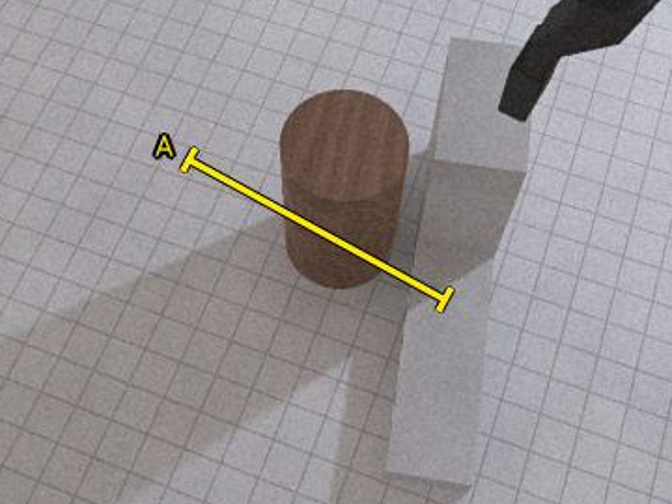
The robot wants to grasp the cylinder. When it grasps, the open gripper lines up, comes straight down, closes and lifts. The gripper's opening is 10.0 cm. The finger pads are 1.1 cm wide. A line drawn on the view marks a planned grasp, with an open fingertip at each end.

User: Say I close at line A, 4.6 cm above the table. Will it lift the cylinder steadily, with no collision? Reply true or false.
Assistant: false
